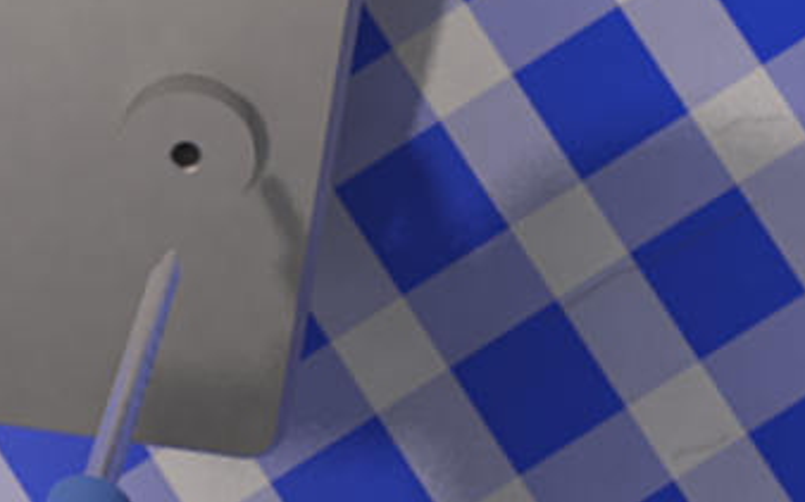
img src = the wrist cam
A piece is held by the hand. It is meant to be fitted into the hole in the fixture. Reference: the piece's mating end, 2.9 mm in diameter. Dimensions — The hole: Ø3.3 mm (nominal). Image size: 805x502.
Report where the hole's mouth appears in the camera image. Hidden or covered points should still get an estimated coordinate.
(185, 156)
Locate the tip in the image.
(174, 250)
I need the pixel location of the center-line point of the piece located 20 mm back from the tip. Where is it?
(132, 381)
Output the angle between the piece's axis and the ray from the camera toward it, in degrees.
38
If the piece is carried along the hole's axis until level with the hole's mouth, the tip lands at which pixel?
(186, 145)
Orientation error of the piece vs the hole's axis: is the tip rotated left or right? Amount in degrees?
7° right
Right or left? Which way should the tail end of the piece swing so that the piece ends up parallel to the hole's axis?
Right
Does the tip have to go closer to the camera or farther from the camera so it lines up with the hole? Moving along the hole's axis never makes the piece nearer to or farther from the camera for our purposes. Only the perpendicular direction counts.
Farther
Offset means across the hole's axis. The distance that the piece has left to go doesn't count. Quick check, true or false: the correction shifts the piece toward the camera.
False
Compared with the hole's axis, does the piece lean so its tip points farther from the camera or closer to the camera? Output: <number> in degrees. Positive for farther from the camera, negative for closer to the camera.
-9
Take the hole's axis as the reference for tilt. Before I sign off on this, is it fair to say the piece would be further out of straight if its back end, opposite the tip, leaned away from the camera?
Yes
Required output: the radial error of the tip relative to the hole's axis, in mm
1.4
